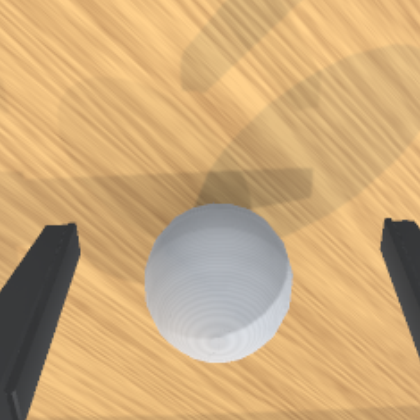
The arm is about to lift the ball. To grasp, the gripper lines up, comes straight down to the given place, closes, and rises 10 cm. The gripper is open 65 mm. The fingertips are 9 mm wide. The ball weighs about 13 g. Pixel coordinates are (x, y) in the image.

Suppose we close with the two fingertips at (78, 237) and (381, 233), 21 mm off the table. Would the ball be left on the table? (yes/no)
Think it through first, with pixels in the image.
Way in: clear.
The fingers overlap it by 8 mm from their tips.
They meet a corner or a slope.
That's too steep for friction to hold.
Answer: yes
